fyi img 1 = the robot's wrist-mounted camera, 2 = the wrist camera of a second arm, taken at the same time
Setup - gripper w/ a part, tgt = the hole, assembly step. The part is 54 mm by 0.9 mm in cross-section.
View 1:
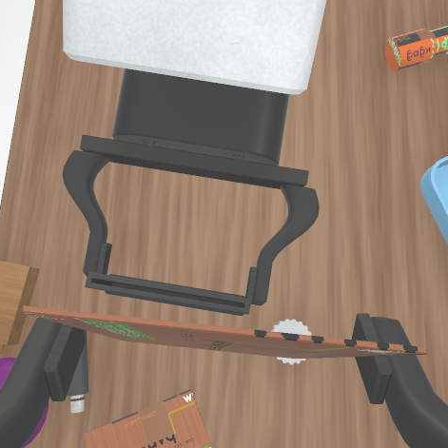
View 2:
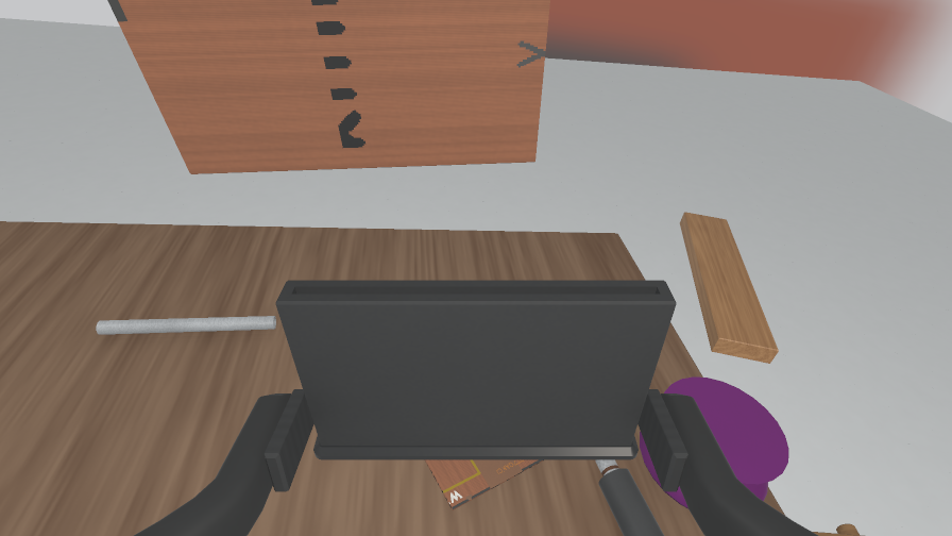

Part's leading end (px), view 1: (209, 348)
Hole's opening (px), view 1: (167, 292)
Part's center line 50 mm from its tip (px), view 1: (215, 341)
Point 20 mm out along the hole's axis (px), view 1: (161, 291)
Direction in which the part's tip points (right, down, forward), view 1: [-0.04, 0.33, 0.94]
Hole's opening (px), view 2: (476, 290)
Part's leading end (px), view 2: (365, 167)
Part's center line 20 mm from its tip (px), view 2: (341, 35)
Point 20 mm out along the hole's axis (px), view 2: (476, 167)
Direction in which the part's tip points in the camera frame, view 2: [0.00, 0.72, 0.69]
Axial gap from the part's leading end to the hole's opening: 13 mm
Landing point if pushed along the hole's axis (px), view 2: (375, 235)
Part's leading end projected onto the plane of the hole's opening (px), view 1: (209, 344)
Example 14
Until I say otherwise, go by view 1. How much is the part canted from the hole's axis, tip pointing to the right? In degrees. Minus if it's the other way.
-1.3
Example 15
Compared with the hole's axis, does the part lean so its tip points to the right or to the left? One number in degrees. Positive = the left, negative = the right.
1.3
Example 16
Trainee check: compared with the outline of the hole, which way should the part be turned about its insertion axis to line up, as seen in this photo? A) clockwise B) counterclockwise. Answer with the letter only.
A
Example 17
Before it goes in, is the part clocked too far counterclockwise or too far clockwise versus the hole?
counterclockwise
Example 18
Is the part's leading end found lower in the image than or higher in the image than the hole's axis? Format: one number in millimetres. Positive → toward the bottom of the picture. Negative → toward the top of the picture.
18
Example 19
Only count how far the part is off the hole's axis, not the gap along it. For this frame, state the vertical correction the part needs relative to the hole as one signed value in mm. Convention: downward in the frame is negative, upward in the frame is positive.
+18 mm
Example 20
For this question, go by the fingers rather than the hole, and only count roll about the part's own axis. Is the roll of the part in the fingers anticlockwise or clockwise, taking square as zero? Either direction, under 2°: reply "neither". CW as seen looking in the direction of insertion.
Clockwise
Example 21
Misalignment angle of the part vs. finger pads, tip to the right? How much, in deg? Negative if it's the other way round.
-2.3
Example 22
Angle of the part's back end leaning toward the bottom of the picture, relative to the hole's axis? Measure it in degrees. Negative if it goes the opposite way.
-7.0
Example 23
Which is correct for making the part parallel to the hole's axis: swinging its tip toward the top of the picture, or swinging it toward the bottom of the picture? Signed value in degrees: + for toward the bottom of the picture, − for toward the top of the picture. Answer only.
-7.0
